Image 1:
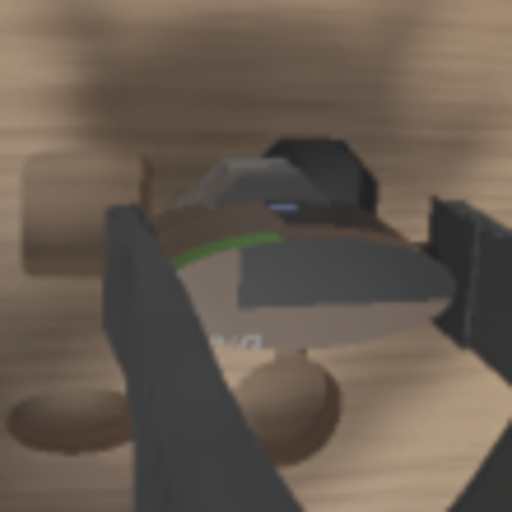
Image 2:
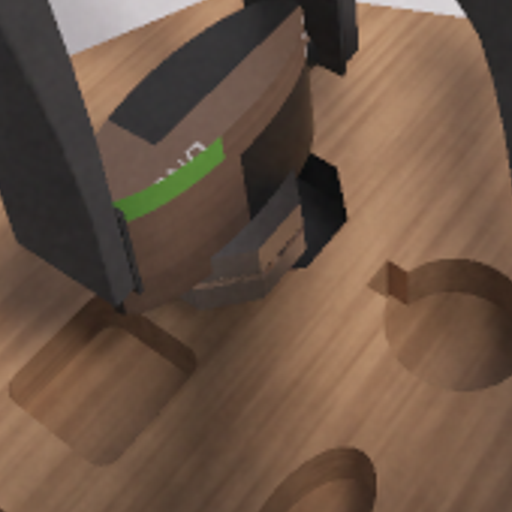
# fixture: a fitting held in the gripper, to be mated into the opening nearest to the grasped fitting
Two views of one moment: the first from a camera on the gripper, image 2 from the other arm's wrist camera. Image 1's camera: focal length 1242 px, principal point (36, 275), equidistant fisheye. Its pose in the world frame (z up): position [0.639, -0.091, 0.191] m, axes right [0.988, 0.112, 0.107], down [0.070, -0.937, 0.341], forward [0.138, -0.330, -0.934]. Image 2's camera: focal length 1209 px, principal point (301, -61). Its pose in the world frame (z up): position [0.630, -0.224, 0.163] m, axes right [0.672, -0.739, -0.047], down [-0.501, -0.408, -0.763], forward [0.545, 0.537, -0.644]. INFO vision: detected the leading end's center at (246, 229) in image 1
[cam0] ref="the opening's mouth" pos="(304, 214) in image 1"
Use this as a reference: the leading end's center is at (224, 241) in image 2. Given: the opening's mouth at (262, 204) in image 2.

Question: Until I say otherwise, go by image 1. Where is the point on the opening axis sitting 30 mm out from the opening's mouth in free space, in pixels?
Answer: (374, 282)

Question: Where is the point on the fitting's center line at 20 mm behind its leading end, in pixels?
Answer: (286, 270)

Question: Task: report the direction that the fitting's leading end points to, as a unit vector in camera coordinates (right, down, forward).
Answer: [-0.11, -0.31, 0.94]

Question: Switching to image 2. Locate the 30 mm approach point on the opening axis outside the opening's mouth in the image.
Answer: (247, 63)

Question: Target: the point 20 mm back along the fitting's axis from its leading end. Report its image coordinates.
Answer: (206, 147)

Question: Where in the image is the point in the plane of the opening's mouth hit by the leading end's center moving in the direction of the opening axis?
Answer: (226, 255)

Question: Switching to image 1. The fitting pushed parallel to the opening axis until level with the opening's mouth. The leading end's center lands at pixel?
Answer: (241, 222)

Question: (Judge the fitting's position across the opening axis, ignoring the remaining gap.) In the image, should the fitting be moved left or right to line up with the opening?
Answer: Right

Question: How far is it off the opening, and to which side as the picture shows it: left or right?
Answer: 10.1 mm to the left

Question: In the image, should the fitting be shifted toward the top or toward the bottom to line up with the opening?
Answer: Toward the top

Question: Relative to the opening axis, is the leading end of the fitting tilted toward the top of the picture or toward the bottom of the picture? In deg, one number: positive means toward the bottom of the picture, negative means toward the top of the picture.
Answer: 2

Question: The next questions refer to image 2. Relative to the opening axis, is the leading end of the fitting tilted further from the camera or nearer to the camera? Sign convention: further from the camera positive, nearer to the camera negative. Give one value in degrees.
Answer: -1
